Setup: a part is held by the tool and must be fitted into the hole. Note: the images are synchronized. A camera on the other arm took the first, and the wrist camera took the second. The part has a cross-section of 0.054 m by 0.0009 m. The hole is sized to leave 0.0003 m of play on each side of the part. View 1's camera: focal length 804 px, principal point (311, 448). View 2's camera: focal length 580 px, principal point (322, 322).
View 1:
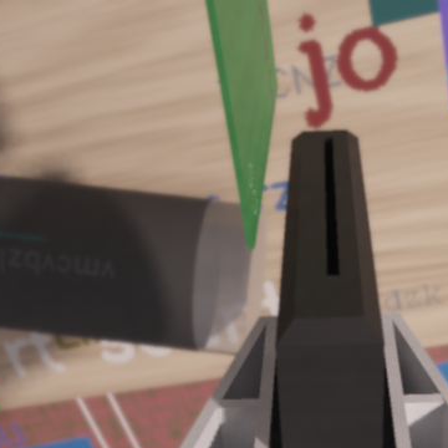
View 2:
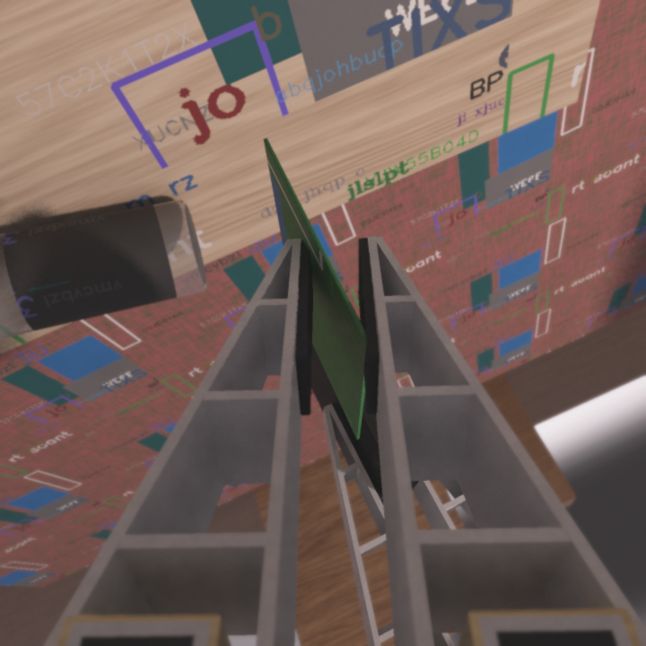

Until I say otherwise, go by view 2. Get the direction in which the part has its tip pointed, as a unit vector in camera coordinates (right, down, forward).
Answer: [0.03, 0.39, 0.92]
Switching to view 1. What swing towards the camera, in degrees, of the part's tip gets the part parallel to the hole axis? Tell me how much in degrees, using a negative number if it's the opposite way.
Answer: +6
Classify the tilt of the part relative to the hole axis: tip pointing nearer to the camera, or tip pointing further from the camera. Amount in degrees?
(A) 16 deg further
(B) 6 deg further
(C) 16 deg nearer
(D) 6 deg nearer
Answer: B
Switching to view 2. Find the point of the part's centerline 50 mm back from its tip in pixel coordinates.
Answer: (319, 305)
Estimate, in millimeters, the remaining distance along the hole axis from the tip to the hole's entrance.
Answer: 5.2 mm
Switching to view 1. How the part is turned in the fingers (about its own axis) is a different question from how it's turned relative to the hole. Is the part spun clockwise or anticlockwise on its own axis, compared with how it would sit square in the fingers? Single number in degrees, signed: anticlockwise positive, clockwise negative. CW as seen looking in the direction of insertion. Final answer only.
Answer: +23
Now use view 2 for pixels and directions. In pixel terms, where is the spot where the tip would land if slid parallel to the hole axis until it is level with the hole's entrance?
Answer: (324, 373)
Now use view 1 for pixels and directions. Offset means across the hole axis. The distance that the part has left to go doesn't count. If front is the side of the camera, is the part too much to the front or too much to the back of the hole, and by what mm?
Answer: Too much to the back, 2.6 mm.
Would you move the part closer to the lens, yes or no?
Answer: Yes
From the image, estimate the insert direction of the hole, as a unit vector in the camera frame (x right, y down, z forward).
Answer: [0.04, 0.78, 0.62]
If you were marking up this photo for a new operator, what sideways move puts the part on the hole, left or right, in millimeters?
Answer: Right, 9.5 mm
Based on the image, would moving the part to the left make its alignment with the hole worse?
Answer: Yes
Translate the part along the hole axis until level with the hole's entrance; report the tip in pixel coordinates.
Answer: (268, 190)
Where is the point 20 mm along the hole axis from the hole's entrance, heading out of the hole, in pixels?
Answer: (327, 50)
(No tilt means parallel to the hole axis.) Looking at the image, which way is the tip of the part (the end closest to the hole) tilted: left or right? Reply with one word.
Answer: right
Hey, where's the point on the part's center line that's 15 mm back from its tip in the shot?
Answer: (250, 50)
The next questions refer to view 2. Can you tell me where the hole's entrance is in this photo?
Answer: (352, 368)
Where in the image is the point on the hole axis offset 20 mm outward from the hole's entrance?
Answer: (353, 341)
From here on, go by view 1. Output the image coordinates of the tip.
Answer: (265, 156)
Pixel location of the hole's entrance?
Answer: (330, 194)
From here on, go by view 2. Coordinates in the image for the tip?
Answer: (324, 367)
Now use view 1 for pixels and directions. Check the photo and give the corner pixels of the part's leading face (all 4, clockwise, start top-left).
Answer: (272, 91), (278, 91), (256, 244), (249, 245)
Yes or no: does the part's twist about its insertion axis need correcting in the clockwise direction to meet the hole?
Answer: No
